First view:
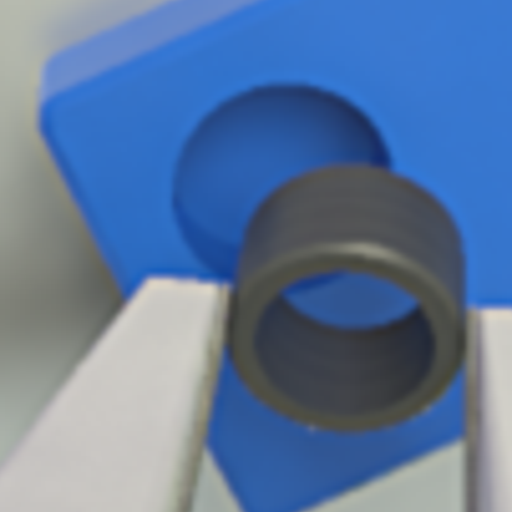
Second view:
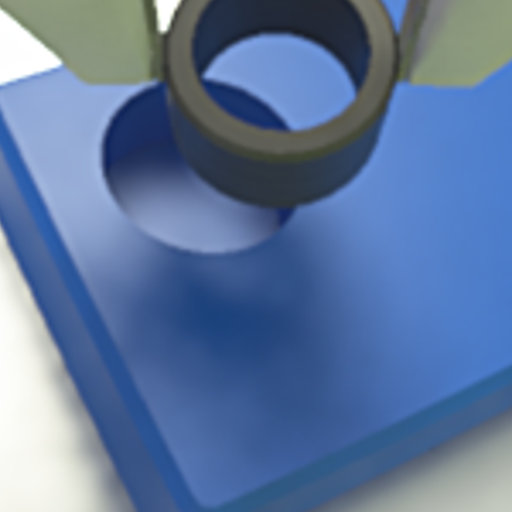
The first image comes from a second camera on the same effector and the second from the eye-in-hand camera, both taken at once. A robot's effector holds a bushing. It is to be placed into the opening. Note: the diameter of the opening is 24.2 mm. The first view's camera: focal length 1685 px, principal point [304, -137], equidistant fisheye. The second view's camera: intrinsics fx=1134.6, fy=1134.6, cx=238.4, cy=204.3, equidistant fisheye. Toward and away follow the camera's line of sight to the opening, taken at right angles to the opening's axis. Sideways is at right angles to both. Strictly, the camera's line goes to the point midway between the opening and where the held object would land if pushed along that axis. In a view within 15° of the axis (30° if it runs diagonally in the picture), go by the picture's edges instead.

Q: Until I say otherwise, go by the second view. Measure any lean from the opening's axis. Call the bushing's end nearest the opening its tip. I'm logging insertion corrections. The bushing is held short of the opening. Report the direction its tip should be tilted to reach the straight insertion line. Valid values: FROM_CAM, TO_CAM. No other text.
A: TO_CAM
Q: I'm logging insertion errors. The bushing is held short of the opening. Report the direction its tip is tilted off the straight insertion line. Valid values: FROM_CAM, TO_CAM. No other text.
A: FROM_CAM
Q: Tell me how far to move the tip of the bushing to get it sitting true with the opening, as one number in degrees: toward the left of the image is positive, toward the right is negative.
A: 7°
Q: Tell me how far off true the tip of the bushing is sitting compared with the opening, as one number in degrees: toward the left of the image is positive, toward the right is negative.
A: -7°
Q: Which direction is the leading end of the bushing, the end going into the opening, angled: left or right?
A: right
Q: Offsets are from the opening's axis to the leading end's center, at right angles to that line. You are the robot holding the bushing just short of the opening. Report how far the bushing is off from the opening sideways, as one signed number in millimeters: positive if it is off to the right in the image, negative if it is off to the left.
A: +5.6 mm
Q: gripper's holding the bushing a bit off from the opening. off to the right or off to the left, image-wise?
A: to the right
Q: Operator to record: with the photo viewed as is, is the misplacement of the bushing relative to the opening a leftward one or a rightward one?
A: Rightward
